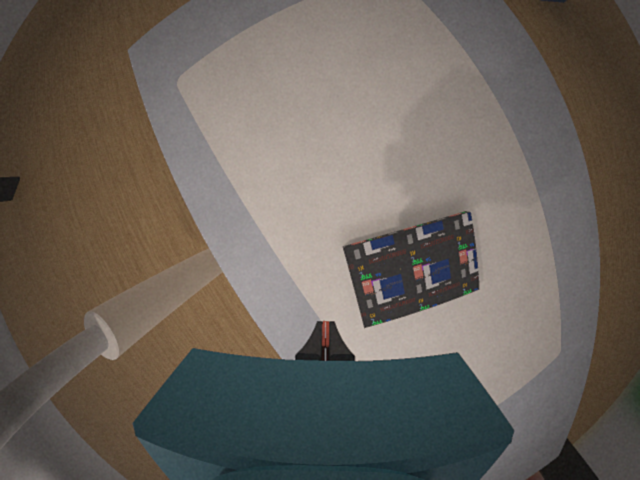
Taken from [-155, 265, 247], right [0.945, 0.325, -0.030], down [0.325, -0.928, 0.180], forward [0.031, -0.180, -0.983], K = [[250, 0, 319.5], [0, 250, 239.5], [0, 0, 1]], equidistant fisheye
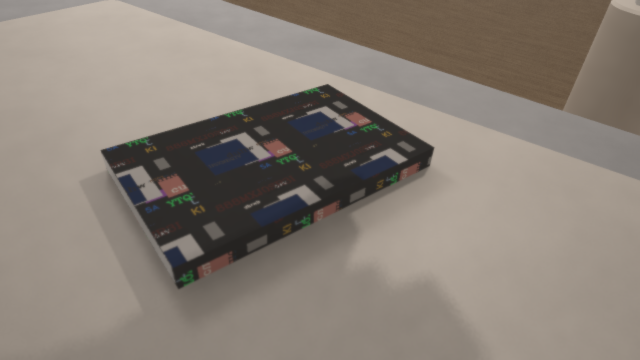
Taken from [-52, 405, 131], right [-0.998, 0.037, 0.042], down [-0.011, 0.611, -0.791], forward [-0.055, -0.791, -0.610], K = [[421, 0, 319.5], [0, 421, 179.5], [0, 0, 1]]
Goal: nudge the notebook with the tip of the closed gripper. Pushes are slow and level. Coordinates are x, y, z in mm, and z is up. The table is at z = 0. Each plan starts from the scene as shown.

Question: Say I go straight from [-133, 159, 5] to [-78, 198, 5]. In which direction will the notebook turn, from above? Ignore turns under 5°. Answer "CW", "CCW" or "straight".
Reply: straight

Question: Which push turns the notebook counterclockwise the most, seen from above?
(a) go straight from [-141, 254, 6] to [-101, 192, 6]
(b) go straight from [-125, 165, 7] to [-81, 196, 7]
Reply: (a)

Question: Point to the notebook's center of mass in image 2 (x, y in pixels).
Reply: [273, 158]

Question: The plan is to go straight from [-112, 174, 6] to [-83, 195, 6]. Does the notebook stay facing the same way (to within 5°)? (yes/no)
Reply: yes

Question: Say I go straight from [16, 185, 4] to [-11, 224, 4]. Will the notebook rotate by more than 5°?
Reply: Yes

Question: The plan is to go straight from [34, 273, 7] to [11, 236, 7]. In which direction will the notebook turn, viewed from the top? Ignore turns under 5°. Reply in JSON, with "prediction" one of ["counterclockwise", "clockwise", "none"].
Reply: {"prediction": "clockwise"}

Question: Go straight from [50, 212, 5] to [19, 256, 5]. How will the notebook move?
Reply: It slides, and turns counterclockwise by about 20° (seen from above).

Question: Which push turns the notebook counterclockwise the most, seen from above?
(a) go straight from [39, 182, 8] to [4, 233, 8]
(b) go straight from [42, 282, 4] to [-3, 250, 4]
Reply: (a)

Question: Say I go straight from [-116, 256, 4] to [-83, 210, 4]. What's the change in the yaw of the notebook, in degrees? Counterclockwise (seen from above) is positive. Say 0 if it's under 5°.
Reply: 21

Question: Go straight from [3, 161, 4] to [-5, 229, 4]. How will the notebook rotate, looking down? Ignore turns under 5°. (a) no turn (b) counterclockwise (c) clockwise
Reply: b
